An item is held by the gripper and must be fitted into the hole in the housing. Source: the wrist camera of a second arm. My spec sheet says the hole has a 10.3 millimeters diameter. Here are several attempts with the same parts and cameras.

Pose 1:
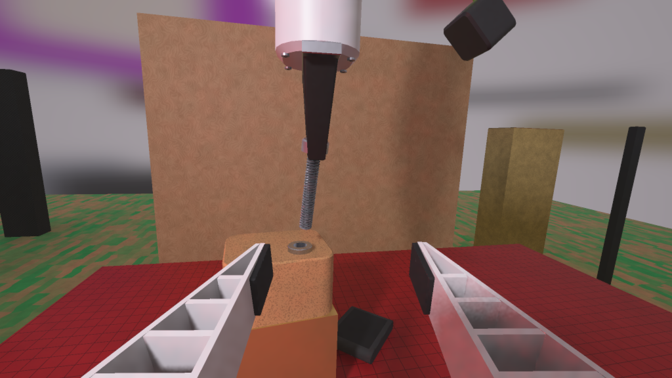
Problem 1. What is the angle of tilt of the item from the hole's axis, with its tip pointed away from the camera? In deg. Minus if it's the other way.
10
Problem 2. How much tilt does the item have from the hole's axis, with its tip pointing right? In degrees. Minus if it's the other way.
-6
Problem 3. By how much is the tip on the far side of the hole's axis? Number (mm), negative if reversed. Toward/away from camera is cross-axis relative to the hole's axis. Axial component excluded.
1.4
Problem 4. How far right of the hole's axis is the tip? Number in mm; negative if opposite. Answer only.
3.9
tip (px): [305, 227]

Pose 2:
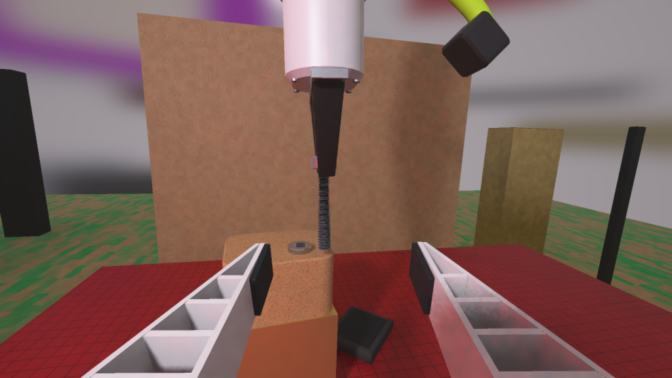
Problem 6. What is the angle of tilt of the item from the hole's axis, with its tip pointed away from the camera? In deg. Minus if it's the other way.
-11
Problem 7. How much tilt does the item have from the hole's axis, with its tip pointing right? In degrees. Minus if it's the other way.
1
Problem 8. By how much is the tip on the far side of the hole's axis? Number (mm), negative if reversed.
-13.7
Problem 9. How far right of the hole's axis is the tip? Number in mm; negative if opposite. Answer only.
18.3
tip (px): [324, 250]
